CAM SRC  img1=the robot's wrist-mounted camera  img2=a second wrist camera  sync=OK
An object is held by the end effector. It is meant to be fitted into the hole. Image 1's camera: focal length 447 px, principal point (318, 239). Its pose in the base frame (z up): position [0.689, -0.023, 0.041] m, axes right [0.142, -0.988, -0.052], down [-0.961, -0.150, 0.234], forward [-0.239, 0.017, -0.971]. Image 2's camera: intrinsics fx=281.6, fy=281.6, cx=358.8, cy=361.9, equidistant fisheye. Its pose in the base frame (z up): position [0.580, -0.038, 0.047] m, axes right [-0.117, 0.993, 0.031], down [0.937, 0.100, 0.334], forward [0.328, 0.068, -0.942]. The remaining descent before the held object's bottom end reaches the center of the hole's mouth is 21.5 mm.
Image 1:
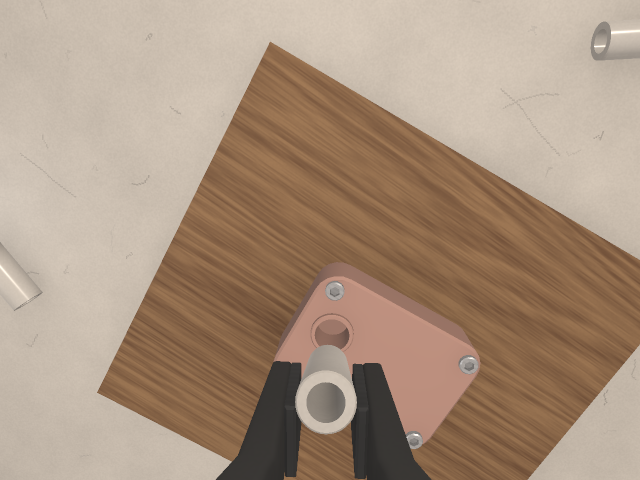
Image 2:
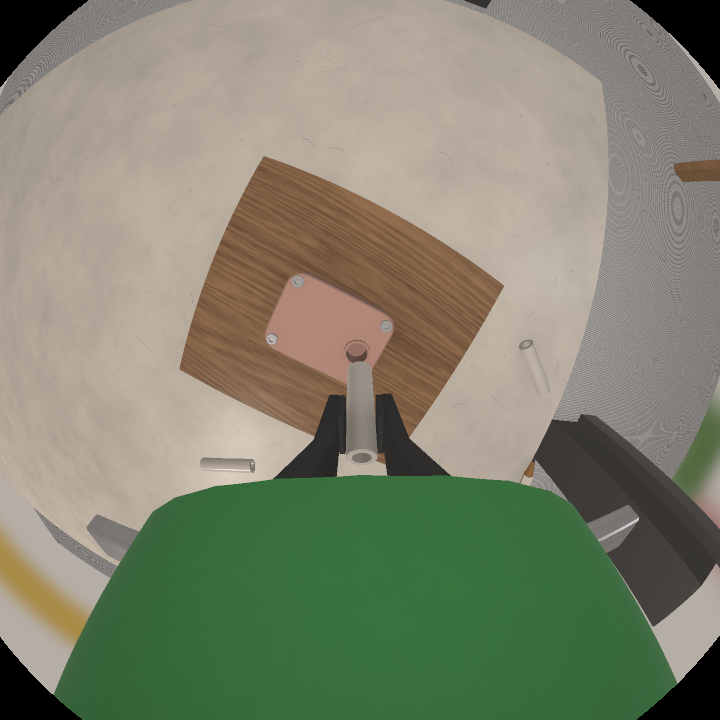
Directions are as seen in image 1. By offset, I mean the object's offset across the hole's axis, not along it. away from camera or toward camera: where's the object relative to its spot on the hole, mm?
toward camera, 1.3 mm
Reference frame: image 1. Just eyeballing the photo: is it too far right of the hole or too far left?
It's too far left.
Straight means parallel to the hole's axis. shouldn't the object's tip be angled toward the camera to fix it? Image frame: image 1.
yes
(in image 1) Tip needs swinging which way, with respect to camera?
Toward the camera.
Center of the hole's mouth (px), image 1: (332, 335)
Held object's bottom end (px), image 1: (327, 365)
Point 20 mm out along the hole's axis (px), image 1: (330, 366)
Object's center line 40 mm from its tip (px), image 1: (326, 396)
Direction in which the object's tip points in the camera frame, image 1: [0.03, 0.13, 0.99]
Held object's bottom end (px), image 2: (359, 370)
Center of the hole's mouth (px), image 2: (356, 353)
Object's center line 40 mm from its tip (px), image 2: (361, 445)
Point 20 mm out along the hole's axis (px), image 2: (357, 366)
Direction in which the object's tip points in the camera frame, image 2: [-0.02, -0.65, 0.76]
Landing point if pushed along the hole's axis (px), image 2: (358, 355)
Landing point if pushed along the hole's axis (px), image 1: (329, 331)
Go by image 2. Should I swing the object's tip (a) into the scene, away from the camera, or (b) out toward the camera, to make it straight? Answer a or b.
a
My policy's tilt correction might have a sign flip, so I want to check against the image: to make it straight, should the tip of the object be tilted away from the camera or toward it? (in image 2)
The tip should be tilted away from the camera.
